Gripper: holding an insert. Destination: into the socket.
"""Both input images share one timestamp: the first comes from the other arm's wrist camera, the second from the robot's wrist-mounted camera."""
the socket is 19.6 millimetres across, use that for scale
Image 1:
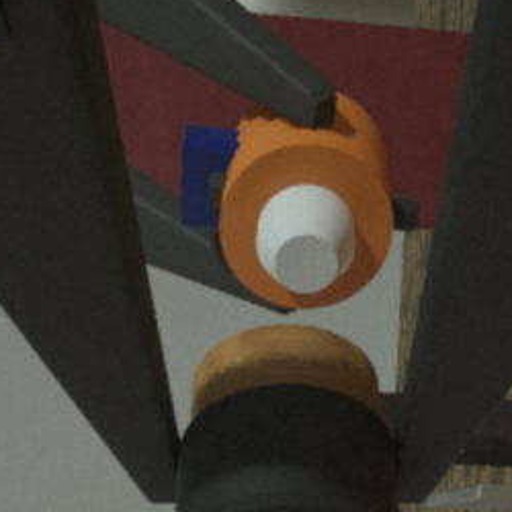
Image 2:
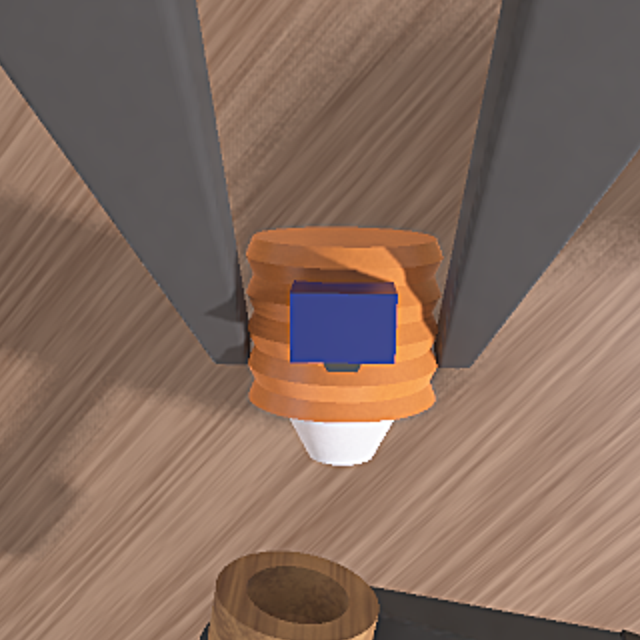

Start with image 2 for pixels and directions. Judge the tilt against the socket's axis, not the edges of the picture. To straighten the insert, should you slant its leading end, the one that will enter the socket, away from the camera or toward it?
away

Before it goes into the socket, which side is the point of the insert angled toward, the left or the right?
It's angled toward the right.

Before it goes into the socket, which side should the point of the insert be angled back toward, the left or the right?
It should be angled back toward the left.

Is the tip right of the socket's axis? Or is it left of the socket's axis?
right

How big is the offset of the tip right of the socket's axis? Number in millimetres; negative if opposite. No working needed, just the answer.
3

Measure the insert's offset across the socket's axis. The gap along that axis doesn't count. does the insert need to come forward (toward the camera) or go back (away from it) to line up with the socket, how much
forward, 4 mm

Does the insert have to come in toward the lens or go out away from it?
in

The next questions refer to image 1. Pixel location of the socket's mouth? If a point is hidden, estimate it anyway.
(285, 393)

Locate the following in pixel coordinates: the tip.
(306, 264)

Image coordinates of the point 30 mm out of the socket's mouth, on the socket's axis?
(283, 268)

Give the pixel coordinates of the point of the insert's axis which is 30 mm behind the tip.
(306, 184)

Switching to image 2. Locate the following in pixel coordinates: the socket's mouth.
(298, 593)

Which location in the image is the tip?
(340, 453)

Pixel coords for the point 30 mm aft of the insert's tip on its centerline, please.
(343, 285)

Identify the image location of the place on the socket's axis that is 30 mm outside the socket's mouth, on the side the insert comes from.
(326, 449)

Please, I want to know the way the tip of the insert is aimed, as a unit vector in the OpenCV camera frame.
[-0.02, 0.94, 0.35]

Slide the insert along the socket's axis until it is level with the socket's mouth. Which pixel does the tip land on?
(314, 585)

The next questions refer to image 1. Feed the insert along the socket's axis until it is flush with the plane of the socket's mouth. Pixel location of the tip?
(309, 382)
